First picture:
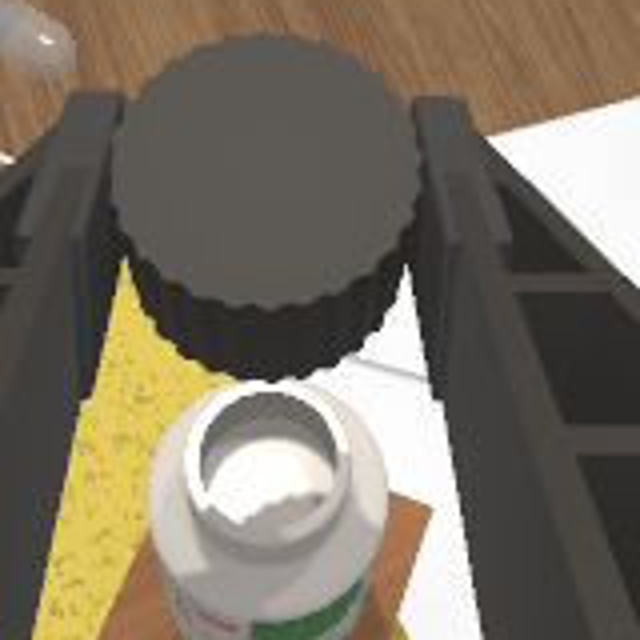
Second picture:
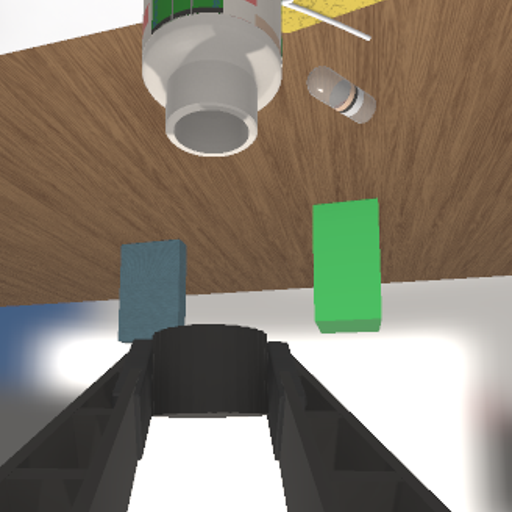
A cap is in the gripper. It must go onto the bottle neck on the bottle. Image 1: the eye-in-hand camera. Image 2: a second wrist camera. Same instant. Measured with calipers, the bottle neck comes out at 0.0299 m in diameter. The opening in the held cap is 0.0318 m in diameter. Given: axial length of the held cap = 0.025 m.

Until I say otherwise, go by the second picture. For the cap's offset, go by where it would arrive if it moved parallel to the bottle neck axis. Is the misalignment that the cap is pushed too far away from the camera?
Yes
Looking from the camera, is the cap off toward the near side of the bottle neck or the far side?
Far side
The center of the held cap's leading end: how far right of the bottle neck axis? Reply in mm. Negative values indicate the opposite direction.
+0.4
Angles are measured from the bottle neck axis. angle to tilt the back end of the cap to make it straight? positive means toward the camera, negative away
-3°
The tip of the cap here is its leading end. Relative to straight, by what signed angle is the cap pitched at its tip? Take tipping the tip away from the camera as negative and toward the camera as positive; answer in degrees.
-3°
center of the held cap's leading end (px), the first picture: (268, 251)
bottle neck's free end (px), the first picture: (268, 458)
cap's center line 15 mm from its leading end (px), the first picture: (266, 200)
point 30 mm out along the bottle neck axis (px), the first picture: (268, 395)
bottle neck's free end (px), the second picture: (211, 133)
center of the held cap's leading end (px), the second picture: (210, 336)
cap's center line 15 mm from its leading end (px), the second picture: (210, 383)
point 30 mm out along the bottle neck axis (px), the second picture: (210, 222)
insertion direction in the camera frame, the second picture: [0.01, -0.99, 0.13]
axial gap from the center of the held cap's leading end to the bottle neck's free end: 65.5 mm
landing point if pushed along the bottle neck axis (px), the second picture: (212, 145)
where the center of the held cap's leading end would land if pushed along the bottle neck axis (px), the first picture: (266, 420)
